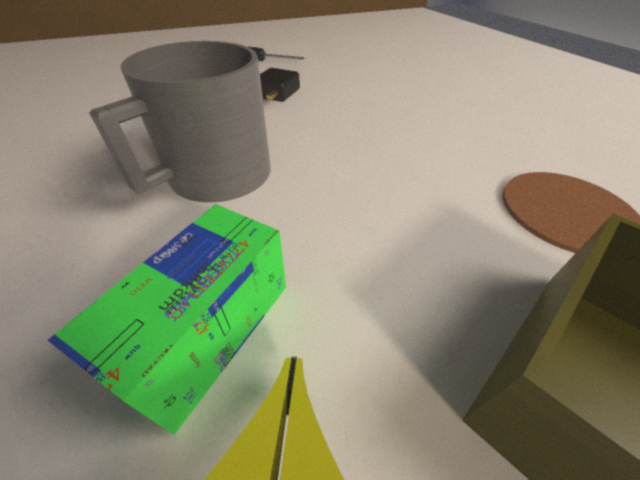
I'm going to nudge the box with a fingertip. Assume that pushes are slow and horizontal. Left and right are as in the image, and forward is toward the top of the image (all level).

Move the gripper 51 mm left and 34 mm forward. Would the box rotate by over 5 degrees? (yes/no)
yes
